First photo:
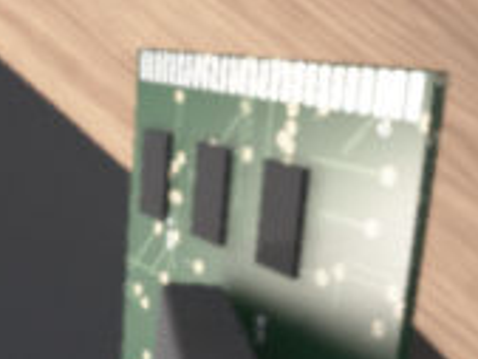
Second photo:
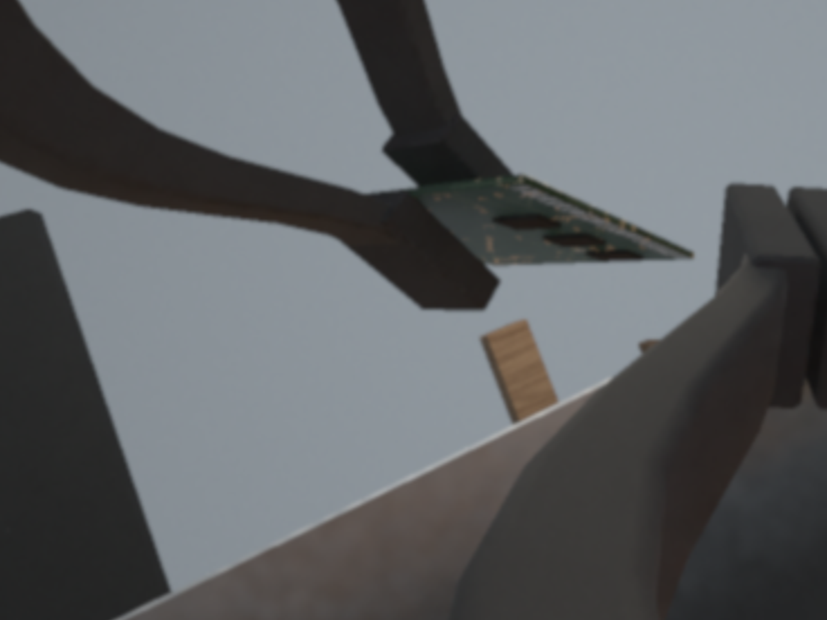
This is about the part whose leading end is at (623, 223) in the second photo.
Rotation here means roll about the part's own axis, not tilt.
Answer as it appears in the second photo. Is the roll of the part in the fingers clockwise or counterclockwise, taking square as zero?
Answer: Counterclockwise
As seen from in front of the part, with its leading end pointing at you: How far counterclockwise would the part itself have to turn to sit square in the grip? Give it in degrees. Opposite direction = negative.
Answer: -24
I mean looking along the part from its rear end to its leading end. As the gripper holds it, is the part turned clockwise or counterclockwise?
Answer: Clockwise
